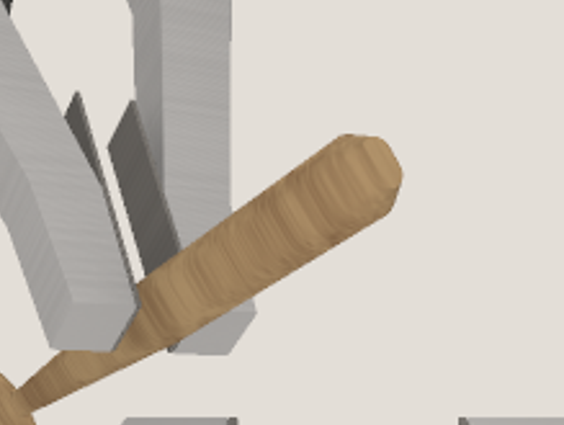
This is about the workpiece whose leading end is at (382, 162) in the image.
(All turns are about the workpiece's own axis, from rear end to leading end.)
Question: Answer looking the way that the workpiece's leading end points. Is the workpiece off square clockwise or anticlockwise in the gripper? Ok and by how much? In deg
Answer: 29° clockwise
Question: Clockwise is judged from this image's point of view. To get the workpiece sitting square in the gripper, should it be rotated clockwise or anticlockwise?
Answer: clockwise
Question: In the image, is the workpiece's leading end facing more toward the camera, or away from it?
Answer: toward
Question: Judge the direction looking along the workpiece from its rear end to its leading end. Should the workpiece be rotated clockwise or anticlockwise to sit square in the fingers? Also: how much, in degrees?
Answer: 29° anticlockwise
